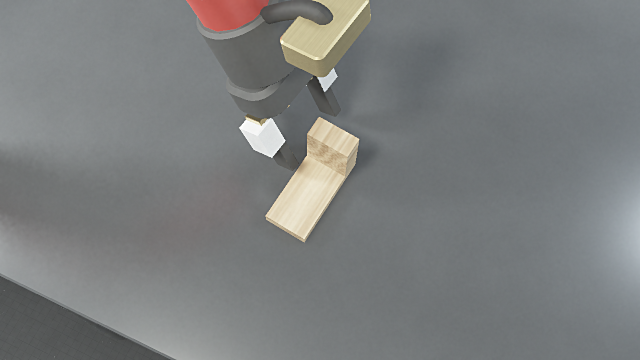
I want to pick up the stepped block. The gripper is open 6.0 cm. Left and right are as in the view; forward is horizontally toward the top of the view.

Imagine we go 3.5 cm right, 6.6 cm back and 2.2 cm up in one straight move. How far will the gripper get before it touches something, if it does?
About 4.7 cm
